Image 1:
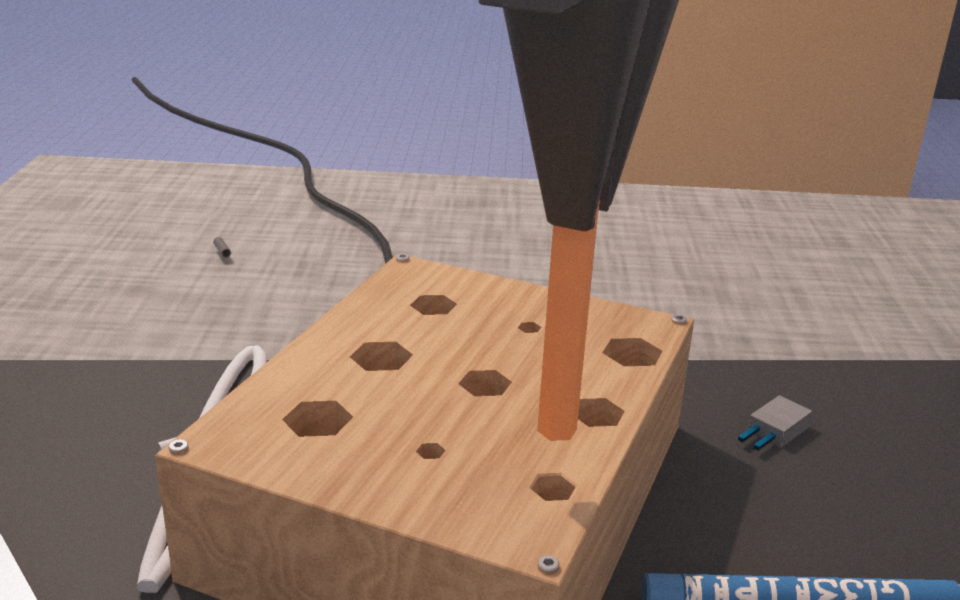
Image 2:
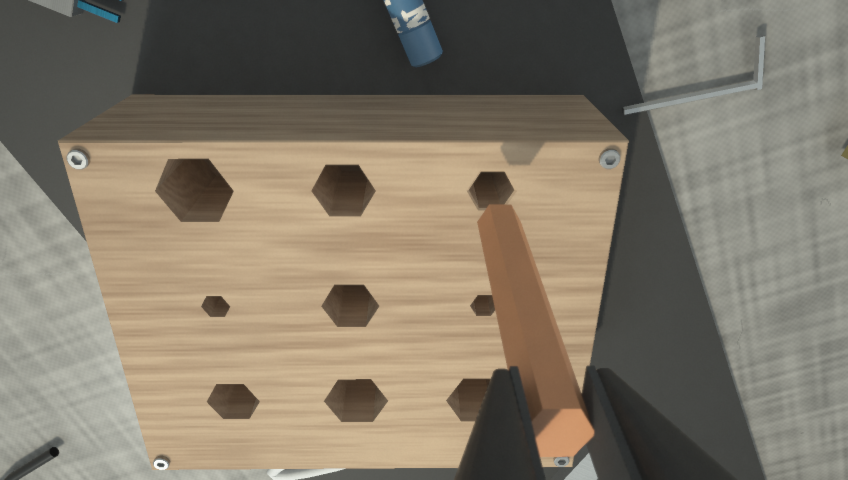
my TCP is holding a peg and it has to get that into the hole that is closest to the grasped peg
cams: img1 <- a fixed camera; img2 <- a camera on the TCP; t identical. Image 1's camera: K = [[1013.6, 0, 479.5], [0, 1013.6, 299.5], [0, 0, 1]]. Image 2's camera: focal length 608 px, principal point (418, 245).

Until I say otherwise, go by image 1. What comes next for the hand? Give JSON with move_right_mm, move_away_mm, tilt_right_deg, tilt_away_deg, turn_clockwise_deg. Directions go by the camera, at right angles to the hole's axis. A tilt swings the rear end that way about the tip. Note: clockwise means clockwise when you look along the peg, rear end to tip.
{"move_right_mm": 0.4, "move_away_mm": -0.6, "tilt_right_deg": 0, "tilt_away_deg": 0, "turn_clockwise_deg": 0}
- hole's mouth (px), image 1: (553, 486)
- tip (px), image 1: (557, 430)
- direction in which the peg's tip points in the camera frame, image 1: [-0.04, 0.89, 0.46]
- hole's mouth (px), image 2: (491, 190)
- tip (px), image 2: (499, 221)
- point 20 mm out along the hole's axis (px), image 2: (499, 217)
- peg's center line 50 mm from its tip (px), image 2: (527, 322)
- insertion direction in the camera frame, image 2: [-0.01, -0.47, 0.88]
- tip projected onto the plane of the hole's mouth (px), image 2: (490, 192)
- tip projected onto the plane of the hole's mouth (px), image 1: (552, 485)
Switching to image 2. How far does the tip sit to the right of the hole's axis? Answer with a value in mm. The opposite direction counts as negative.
-1
